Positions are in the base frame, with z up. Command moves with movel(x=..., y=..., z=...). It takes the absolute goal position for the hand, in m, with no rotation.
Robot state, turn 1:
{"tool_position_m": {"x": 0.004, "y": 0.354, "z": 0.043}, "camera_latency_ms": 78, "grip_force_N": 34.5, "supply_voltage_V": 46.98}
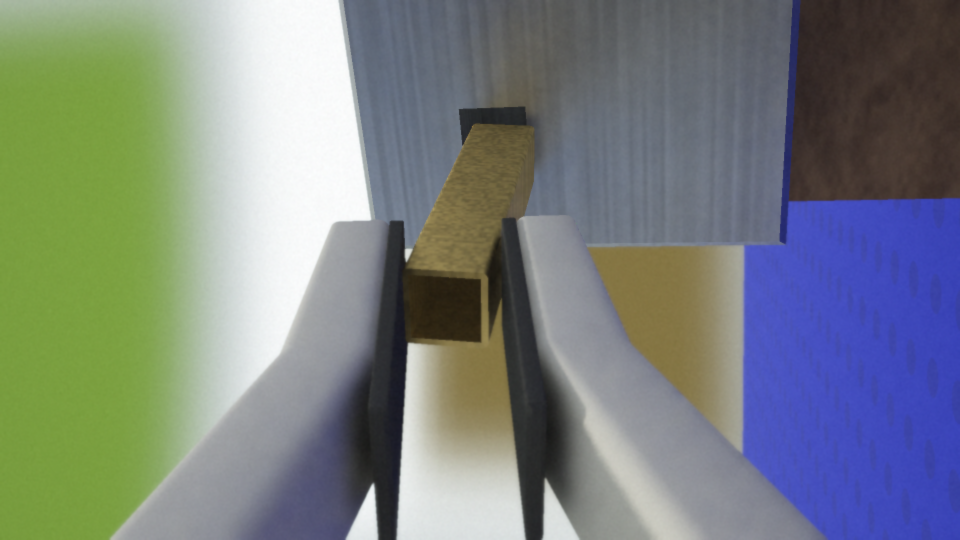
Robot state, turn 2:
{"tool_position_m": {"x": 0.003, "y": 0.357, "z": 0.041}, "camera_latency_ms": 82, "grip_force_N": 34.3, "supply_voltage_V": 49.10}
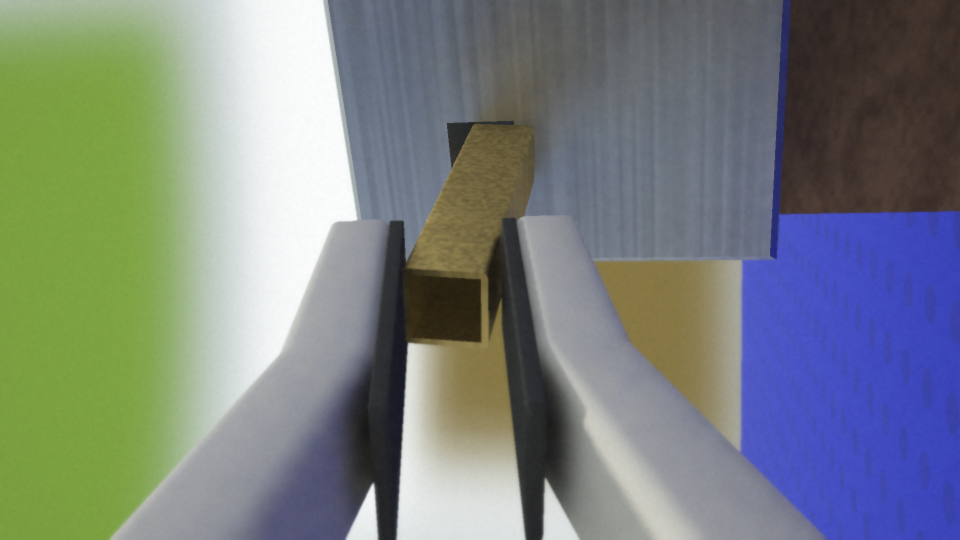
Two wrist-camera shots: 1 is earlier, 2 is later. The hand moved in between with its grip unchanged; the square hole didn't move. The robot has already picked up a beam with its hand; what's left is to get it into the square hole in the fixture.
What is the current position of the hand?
{"x": 0.003, "y": 0.357, "z": 0.041}
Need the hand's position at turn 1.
{"x": 0.004, "y": 0.354, "z": 0.043}
